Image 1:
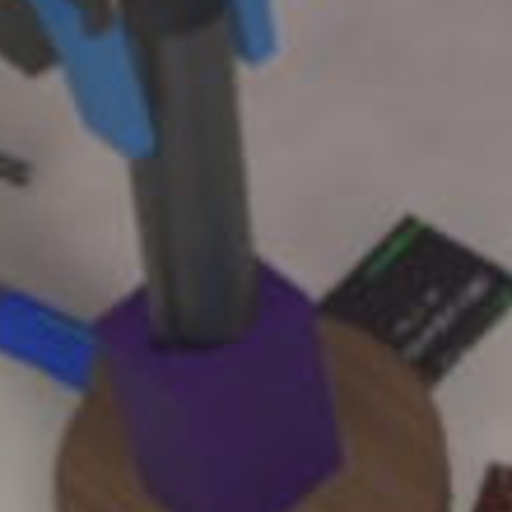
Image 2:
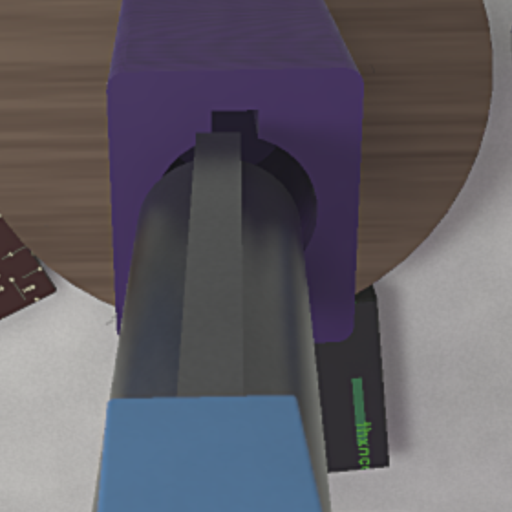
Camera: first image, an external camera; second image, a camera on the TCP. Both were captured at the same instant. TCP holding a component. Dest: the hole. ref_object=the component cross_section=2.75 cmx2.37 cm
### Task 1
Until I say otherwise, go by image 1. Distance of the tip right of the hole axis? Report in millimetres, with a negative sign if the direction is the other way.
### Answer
2.4

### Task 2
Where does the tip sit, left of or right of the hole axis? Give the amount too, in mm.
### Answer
right, 2.4 mm

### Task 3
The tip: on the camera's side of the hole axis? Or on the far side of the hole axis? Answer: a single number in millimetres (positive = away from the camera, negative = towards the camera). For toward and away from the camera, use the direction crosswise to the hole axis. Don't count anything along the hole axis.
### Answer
-1.4

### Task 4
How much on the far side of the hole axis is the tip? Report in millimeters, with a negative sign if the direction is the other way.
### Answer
-1.4

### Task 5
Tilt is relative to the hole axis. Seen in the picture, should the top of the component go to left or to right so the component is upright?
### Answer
left

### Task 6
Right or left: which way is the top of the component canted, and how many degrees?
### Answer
Right, 5 degrees
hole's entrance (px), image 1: (201, 312)
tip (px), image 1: (210, 305)
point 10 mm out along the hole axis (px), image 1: (194, 285)
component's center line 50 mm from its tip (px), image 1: (192, 156)
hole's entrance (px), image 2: (234, 213)
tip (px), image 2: (218, 231)
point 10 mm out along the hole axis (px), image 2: (238, 242)
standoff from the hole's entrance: 3.6 mm
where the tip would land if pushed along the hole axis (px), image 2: (217, 221)
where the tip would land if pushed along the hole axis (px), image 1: (212, 314)

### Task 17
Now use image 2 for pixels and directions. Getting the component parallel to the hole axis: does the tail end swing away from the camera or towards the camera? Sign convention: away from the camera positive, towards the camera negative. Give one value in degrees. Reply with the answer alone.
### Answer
-4

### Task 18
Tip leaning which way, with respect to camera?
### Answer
Toward the camera.
